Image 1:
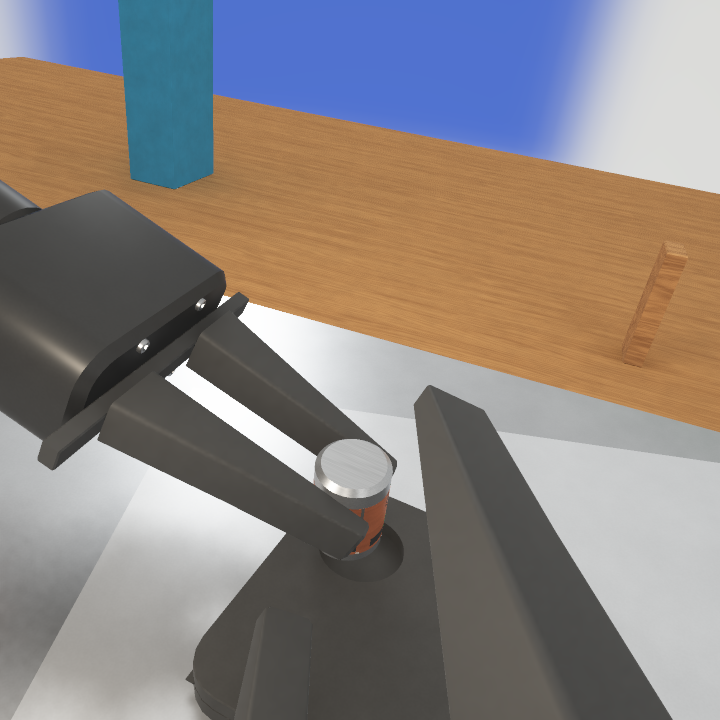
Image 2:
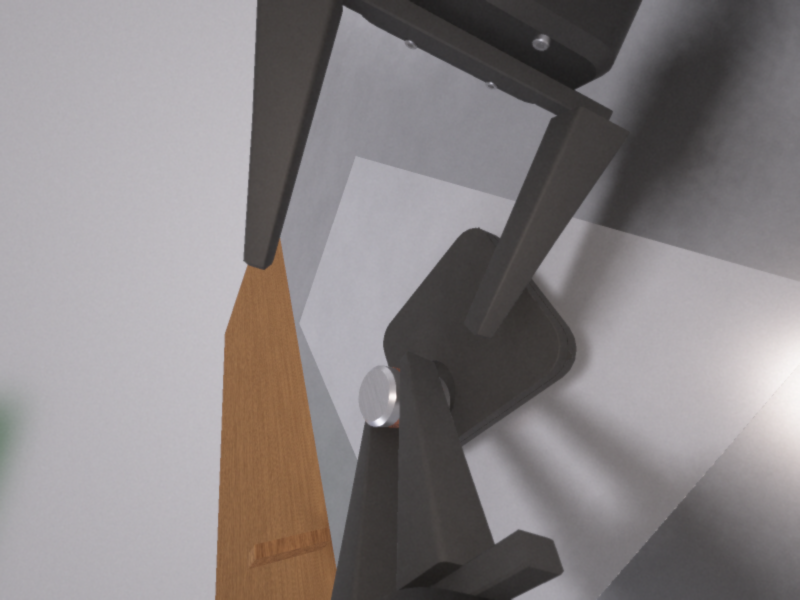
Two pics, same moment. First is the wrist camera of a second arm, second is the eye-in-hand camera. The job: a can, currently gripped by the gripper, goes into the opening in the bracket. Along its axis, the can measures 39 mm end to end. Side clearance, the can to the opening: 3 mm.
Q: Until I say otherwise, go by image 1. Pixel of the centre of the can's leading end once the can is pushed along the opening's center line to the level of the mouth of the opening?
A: (344, 541)
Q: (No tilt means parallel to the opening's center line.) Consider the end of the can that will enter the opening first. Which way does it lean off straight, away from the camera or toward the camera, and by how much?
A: Away from the camera, 7°
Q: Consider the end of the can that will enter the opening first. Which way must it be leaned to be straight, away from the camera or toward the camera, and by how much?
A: Toward the camera, 7°
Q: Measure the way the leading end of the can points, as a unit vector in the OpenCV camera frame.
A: [-0.08, 0.77, 0.63]
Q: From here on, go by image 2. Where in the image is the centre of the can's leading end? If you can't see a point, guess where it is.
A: (432, 401)
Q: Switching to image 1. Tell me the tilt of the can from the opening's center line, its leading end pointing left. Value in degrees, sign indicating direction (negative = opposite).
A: -1
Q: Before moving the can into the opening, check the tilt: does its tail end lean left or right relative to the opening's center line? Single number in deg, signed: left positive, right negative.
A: 1
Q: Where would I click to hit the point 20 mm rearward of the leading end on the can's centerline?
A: (350, 498)
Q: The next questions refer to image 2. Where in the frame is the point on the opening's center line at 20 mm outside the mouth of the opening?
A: (404, 390)
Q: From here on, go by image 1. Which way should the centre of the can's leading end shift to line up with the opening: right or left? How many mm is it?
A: 7 mm right
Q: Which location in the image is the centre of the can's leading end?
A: (345, 533)
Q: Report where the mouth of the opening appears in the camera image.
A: (361, 546)
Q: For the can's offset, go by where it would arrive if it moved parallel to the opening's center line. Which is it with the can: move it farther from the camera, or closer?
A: Move it closer to the camera, 1 mm.
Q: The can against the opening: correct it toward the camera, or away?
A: toward the camera
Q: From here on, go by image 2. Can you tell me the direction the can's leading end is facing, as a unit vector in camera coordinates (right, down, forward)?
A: [0.74, 0.27, 0.61]
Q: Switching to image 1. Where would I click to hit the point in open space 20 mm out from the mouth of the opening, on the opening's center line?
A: (368, 508)
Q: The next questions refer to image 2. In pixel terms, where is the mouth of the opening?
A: (433, 391)
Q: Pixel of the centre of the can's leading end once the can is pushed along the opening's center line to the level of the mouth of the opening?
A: (439, 401)
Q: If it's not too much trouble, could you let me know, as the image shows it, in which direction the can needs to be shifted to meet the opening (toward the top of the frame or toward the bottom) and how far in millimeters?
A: Toward the top of the frame, 5 mm
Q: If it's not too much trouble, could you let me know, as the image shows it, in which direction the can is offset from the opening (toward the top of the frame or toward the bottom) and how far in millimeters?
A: Toward the bottom of the frame, 5 mm
